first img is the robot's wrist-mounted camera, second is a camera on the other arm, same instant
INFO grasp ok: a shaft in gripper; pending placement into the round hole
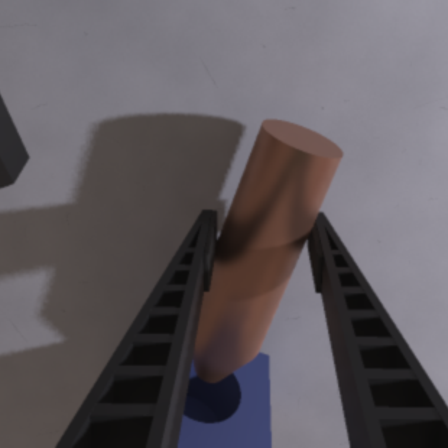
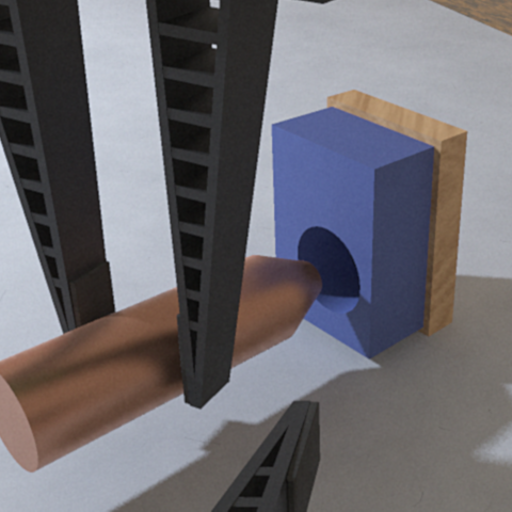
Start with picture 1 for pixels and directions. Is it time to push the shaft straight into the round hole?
Yes. It's lined up and straight, so slide it straight in.
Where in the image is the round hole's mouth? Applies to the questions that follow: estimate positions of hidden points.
(202, 385)
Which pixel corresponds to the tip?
(208, 369)
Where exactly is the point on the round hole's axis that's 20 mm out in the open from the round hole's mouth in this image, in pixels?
(218, 346)
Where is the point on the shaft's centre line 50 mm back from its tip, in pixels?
(250, 266)
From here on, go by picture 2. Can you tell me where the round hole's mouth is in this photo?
(327, 270)
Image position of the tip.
(310, 278)
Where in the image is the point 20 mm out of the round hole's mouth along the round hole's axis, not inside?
(284, 290)
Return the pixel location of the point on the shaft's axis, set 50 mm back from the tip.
(187, 335)
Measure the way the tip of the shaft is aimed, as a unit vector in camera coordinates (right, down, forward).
[0.65, -0.30, 0.69]
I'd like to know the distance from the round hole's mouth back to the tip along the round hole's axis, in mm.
9 mm
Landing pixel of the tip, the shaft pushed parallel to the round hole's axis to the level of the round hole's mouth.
(328, 269)
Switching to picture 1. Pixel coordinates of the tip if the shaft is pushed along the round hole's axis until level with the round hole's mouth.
(202, 386)
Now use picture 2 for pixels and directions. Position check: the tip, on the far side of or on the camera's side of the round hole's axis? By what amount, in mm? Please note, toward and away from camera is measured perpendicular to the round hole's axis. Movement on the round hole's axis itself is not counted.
0 mm
